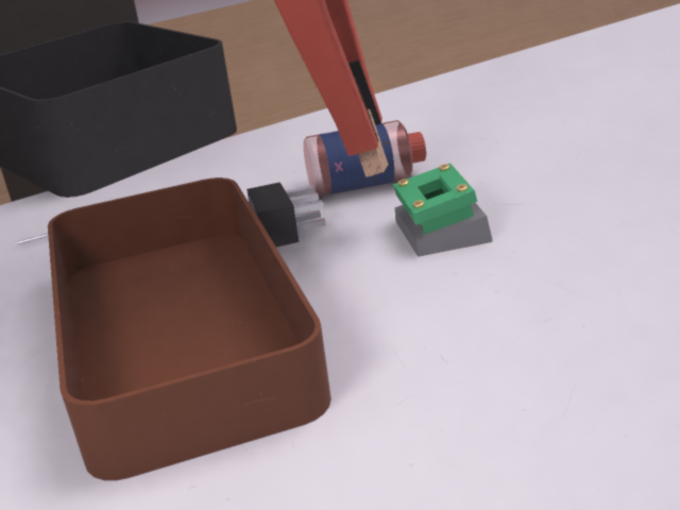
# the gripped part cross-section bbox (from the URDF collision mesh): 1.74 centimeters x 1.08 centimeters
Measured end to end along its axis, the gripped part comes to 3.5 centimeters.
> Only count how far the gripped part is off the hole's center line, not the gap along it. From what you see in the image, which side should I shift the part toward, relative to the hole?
The right
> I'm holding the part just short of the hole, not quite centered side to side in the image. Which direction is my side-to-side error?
Leftward.
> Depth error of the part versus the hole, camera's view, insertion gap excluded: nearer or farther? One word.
farther
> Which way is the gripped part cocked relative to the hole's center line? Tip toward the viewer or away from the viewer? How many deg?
15° toward
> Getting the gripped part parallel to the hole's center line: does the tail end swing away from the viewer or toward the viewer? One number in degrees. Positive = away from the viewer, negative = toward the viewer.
-15
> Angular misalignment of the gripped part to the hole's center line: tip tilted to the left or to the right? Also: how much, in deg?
2° right
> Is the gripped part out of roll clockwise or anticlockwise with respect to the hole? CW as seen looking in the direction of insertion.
Clockwise
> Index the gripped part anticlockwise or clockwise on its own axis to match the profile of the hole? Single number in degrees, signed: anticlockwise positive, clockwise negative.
20
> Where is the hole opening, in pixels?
[432, 187]
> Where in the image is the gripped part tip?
[377, 171]
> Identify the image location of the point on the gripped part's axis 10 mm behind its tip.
[371, 154]
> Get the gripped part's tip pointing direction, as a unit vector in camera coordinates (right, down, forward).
[0.32, 0.91, 0.26]
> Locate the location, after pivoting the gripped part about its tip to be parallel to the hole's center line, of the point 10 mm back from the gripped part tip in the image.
[372, 156]
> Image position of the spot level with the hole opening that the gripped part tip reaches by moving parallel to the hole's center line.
[384, 195]
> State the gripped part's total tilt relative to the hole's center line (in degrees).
15
